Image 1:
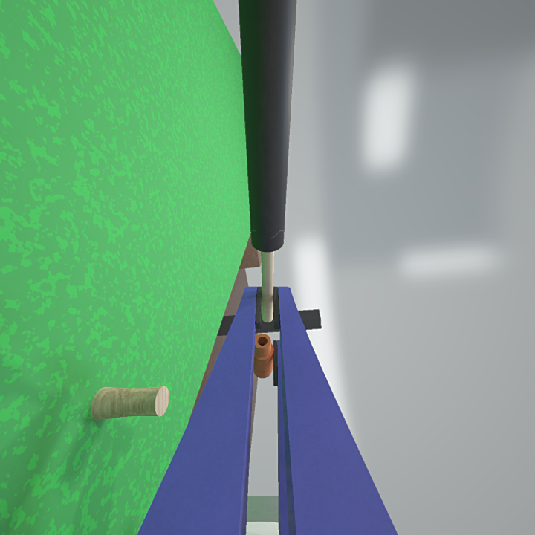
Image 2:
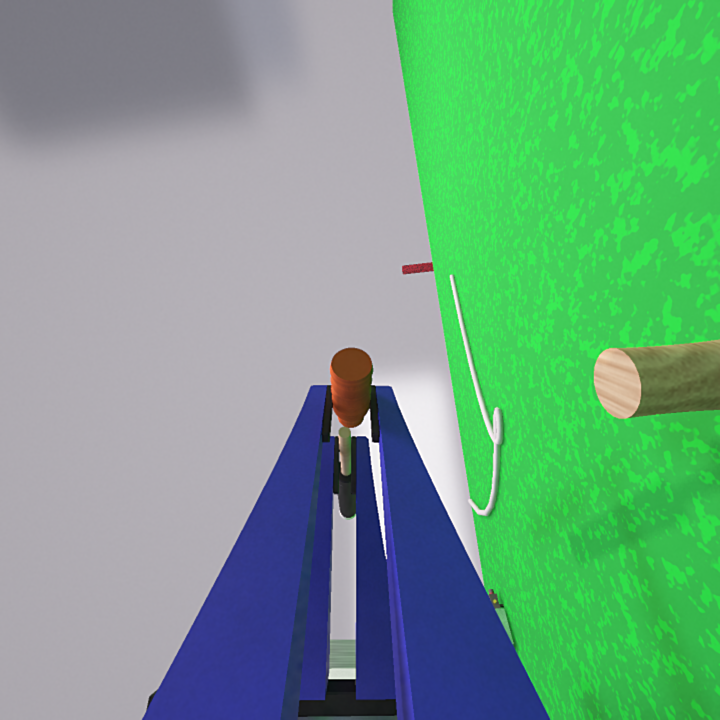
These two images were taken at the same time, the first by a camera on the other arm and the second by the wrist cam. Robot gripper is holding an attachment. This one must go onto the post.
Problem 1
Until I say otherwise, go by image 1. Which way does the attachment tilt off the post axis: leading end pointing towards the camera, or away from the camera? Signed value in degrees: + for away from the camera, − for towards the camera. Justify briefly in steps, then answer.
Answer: Leading end at (262, 340)
30 mm back along its center line: (262, 366)
If it were straight, that would be at (263, 366)
The difference has a component of 0.1 px towards the camera
At about 1.52 px/mm, that's 0.1 / 1.52 = 0.1 mm
Its back end leans asin(0.1 / 30) = 0° that way
Answer: 0

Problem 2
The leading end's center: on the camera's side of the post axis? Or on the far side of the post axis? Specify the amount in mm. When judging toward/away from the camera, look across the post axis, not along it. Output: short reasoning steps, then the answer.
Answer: Image 1: leading end at (262, 340), post at (267, 318)
Image 2: leading end at (351, 416), post at (344, 432)
Let g be the gap along the axis, d the offset away from image 1's camera, and s the offset to the right in image 1
s ≈ -2.8 mm
In image 1 it looks 12.3 mm out along the axis: 0.59 g - 0.8 d - 0.01 s = 12.3
In image 2 it looks 5.7 mm out along the axis: 0.42 g + 0.91 d + 0.08 s = 5.7
Solving: g = 18.2 mm, d = -1.9 mm
Answer: camera's side, 1.9 mm
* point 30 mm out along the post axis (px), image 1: (267, 349)
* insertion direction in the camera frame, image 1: [0.00, -0.74, -0.67]
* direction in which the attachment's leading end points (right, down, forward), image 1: [0.01, -0.74, -0.67]
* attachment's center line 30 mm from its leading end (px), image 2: (351, 369)
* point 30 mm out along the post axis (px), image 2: (342, 395)
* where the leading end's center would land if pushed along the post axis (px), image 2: (351, 436)
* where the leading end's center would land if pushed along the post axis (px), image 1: (261, 321)

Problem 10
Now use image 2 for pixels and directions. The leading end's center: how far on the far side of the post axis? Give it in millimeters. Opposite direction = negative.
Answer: -2.0
